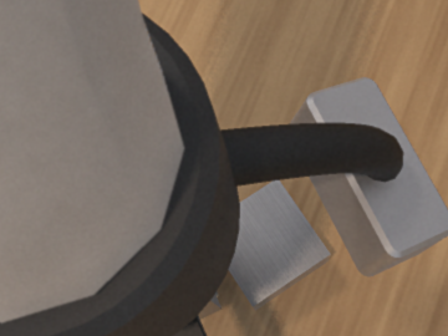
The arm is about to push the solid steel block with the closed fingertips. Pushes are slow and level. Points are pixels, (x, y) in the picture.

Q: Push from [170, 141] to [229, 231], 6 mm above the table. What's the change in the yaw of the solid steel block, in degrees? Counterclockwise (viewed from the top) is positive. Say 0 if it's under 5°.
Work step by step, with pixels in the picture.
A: In the picture, it goes mostly down.
The center of mass is at [266, 245].
The push's line passes left of the center of mass.
Pushing down, left of the center of mass, turns it counterclockwise.
Answer: 8
